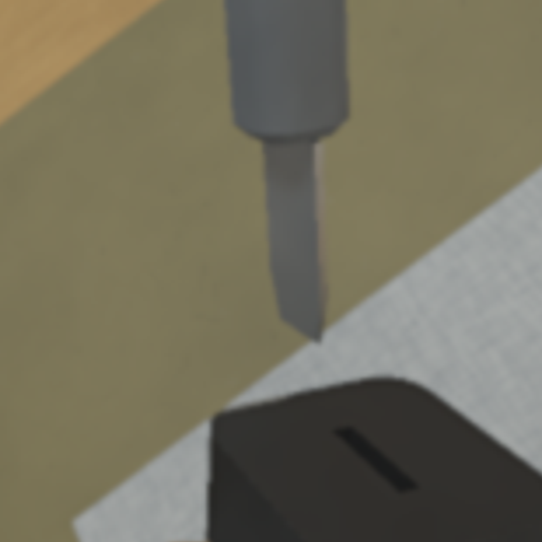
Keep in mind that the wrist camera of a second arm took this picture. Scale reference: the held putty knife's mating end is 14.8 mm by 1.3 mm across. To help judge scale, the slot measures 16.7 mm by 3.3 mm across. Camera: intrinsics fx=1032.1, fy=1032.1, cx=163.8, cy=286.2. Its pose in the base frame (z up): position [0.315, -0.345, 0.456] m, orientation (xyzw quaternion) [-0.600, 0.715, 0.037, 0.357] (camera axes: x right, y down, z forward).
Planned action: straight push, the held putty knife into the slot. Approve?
Not yet. Swing the held putty knife's tail end 6.3 degrees right, pivoting on its tip. Shift the held putty knife 12.3 mm right and 21.6 mm toward the camera. Then push it straight in.
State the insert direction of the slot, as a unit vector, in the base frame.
[-0.62, 0.46, -0.63]
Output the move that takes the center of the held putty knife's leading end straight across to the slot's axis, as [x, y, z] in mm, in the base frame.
[-18.7, -14.3, 8.1]
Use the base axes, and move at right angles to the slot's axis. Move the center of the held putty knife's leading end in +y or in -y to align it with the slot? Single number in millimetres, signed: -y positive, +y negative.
14.3
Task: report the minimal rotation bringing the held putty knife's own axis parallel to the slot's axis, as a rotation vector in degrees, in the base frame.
[5, 1, -4]
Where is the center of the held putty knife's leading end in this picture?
(300, 331)
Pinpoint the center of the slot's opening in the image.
(374, 457)
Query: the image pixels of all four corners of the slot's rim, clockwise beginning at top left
(331, 430), (351, 425), (421, 487), (400, 493)
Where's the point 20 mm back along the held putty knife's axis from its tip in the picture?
(294, 209)
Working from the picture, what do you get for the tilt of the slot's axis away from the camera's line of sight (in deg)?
57.9
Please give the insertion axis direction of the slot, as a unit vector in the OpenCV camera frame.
[-0.01, 0.92, 0.40]
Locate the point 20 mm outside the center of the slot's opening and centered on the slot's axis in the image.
(389, 326)
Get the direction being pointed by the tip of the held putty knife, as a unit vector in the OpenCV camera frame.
[0.09, 0.92, 0.38]
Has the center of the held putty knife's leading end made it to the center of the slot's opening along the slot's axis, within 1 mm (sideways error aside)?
No
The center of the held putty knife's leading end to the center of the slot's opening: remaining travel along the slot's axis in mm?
7.7 mm
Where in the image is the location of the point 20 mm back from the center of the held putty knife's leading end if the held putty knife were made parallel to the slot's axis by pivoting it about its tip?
(309, 209)
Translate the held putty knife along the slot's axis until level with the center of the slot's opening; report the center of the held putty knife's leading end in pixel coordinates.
(297, 374)
